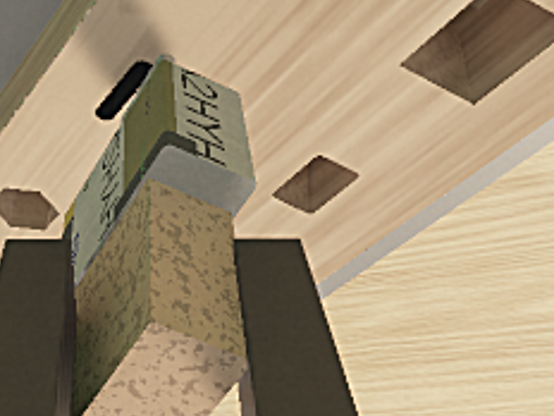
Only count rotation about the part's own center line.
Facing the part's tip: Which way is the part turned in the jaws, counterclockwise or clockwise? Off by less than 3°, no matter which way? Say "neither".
Counterclockwise
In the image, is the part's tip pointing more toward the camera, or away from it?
Away
